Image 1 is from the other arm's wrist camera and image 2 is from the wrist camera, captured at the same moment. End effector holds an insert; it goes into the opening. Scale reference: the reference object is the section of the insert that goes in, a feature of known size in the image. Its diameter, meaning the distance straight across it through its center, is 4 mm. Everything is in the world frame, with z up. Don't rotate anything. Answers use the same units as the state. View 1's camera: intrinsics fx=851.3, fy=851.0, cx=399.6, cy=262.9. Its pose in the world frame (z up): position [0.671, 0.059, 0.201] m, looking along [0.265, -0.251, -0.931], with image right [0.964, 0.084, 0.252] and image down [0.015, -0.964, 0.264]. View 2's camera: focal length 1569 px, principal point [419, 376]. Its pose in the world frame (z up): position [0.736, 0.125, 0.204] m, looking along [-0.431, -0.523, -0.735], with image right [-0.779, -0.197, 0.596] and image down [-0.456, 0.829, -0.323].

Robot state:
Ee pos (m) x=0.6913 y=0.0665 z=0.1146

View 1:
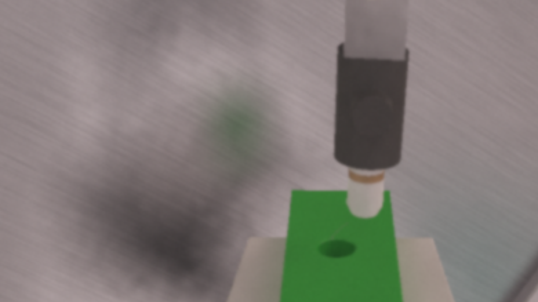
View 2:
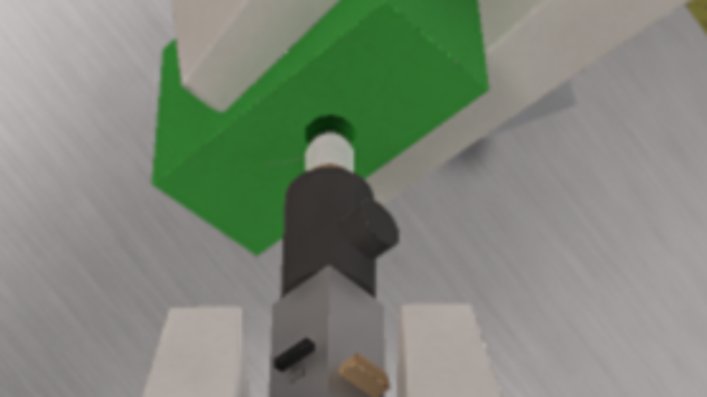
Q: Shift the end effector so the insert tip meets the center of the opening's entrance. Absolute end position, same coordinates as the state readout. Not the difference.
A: x=0.6894 y=0.0609 z=0.1095
